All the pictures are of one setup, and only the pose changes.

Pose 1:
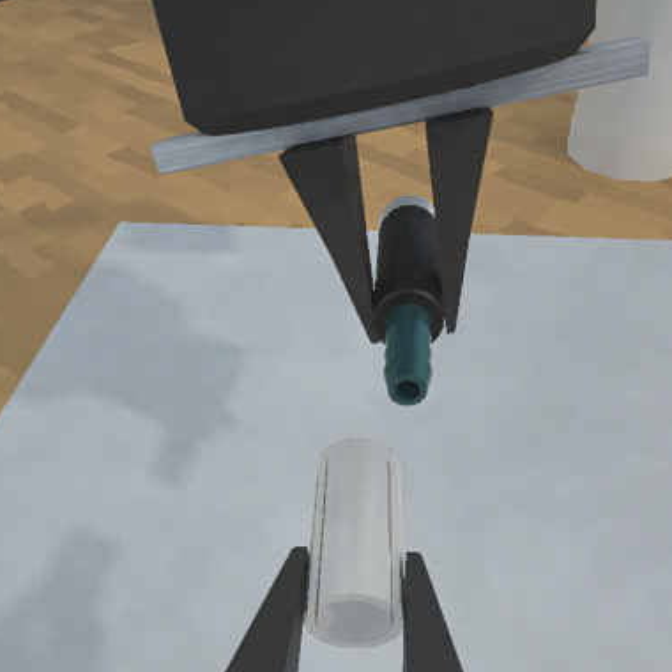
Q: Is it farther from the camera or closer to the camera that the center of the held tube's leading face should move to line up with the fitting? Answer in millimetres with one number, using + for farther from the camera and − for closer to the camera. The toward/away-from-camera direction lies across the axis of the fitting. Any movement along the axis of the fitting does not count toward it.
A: 7
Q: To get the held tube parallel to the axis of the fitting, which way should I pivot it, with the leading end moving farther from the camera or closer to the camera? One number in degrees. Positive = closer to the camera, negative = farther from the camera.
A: 0
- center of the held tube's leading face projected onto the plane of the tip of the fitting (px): x=366, y=361
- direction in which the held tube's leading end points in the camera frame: [0.05, -0.74, 0.68]

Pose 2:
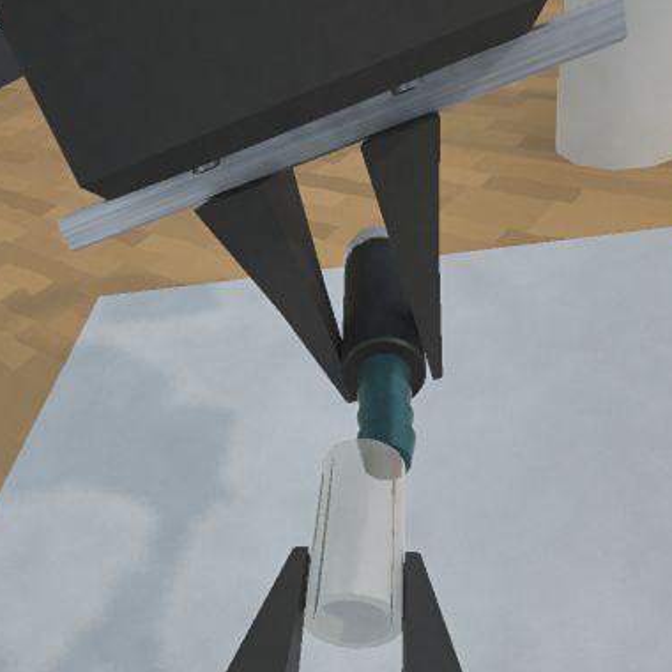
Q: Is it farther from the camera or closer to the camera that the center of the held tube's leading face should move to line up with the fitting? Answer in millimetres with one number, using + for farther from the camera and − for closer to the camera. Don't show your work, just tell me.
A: 0
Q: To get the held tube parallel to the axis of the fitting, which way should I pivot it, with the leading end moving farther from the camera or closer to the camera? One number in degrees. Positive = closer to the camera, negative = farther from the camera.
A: -2
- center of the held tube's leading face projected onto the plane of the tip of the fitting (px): x=363, y=465
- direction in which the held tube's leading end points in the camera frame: [0.09, -0.73, 0.67]

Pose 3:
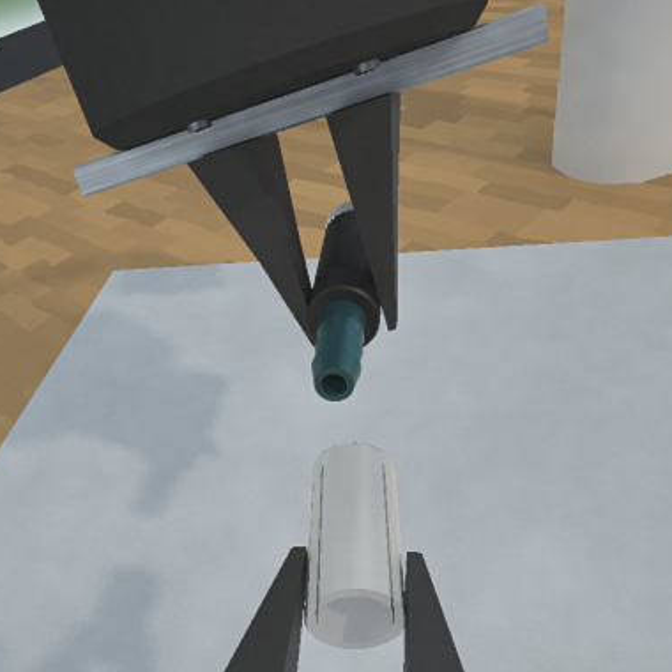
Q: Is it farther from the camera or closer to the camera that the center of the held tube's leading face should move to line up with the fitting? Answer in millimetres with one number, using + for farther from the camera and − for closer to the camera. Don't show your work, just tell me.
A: 1
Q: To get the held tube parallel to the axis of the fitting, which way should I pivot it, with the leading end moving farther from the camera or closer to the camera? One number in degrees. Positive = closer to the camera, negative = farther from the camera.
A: 1
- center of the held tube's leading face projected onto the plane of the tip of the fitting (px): x=361, y=385
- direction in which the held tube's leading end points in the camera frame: [0.02, -0.69, 0.72]

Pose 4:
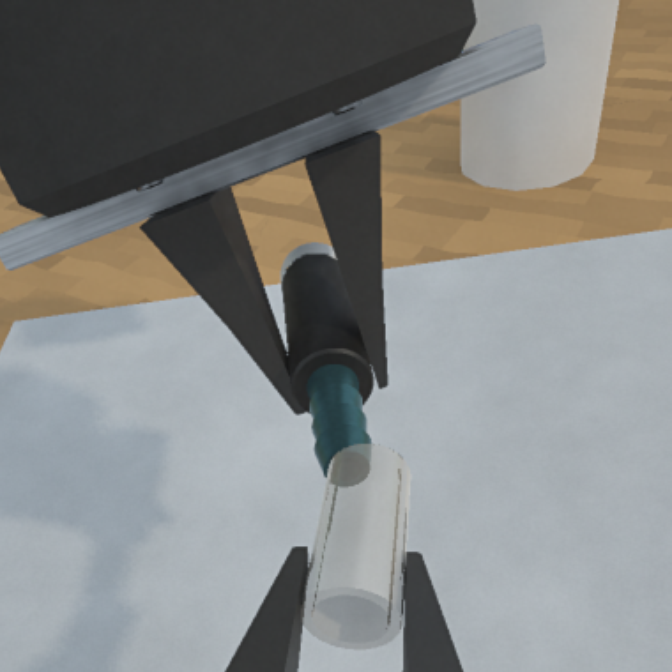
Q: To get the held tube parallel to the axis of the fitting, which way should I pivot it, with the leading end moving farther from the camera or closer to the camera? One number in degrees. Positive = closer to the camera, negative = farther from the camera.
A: 2
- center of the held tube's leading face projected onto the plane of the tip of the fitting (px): x=367, y=467
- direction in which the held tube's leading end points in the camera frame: [0.13, -0.68, 0.72]

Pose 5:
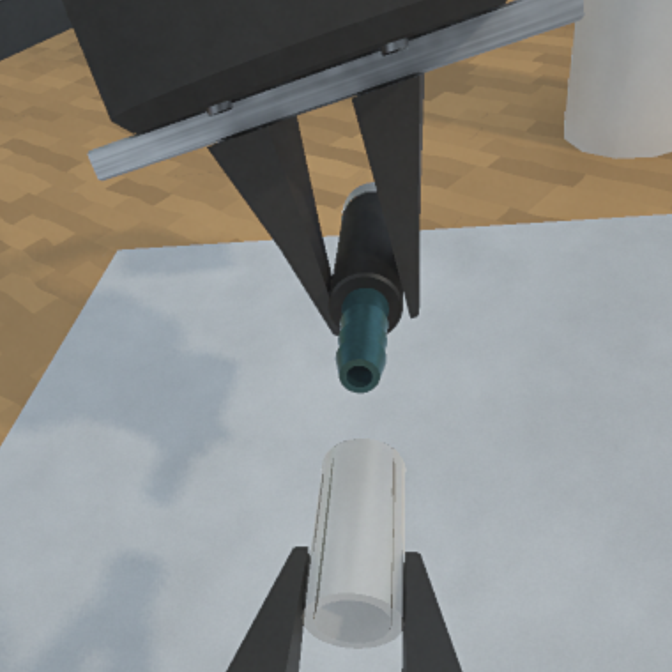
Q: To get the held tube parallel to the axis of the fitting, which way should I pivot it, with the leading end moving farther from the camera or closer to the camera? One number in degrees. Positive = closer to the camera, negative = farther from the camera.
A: -1
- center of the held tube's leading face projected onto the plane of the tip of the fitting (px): x=369, y=377
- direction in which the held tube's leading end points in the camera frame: [0.09, -0.73, 0.67]

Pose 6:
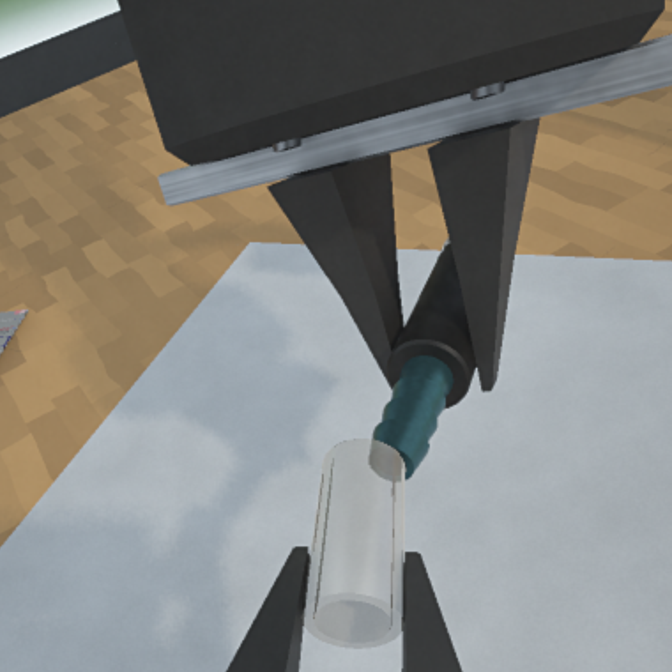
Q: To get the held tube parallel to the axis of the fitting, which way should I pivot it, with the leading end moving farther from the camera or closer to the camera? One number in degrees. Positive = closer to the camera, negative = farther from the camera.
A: 4
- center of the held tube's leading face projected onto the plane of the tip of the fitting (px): x=368, y=456
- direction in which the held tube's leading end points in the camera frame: [0.09, -0.73, 0.67]

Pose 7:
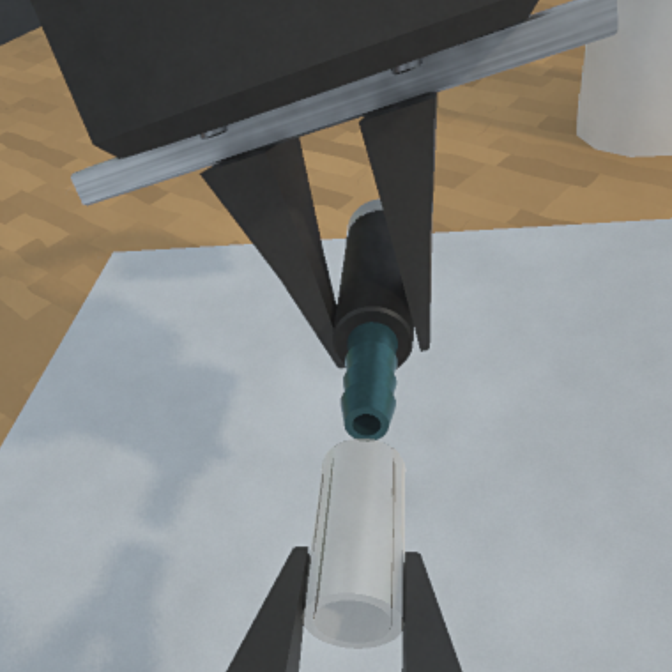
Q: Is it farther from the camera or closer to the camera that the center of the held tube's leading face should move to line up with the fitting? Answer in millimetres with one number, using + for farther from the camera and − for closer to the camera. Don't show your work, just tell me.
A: 0
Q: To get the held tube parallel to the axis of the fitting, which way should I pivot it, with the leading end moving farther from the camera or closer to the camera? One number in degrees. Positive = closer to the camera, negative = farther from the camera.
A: 0
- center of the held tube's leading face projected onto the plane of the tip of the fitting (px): x=366, y=425
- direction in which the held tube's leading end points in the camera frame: [0.09, -0.73, 0.67]

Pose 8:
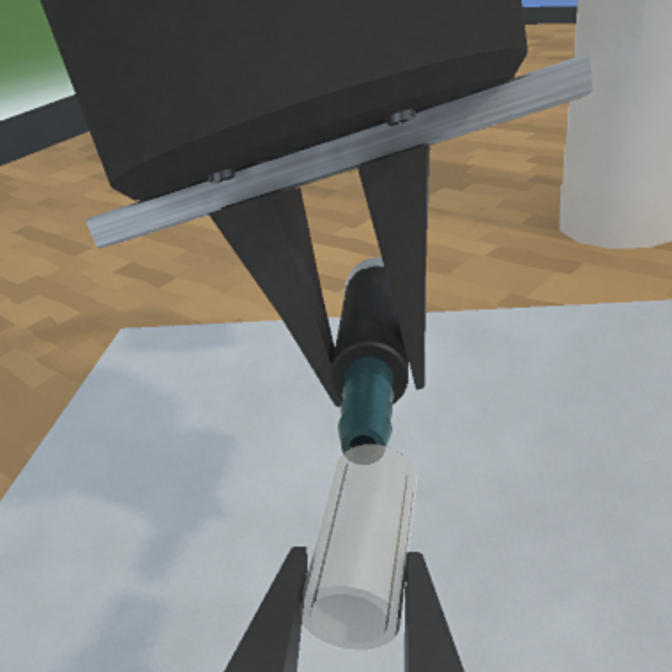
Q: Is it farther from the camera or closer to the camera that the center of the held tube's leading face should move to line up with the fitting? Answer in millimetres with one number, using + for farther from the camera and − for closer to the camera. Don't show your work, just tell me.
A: 1
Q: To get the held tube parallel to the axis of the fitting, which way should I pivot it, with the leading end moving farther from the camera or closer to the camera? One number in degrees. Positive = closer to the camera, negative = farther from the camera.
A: -4
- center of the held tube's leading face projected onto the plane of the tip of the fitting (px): x=377, y=443
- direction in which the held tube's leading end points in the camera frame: [0.17, -0.67, 0.72]
